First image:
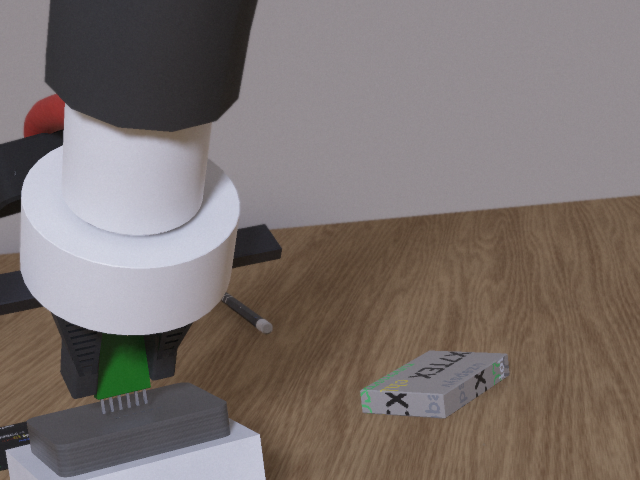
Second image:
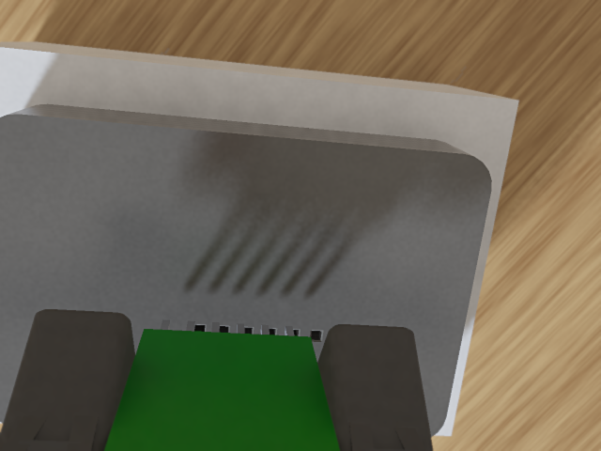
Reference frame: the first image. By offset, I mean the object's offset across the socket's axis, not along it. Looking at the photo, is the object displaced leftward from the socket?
Yes
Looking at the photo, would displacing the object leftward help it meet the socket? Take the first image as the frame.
No
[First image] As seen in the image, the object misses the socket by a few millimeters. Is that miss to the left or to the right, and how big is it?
To the left, 5.0 mm
